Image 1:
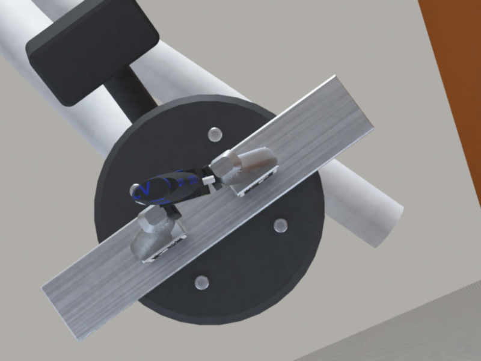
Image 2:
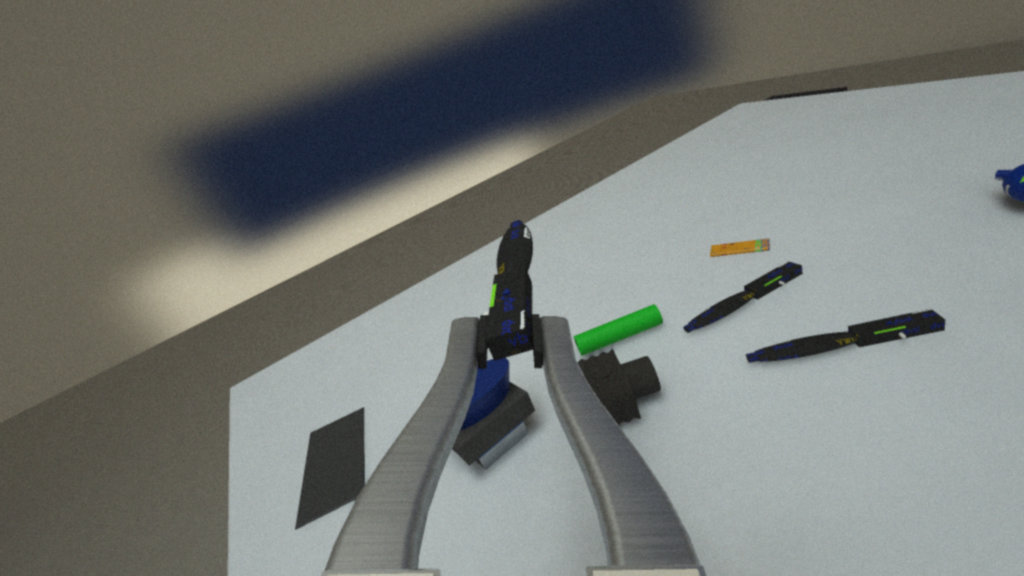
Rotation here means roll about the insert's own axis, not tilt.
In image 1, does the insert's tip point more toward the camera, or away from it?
toward

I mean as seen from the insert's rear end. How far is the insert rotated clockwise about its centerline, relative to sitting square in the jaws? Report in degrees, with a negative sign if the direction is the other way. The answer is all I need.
-20
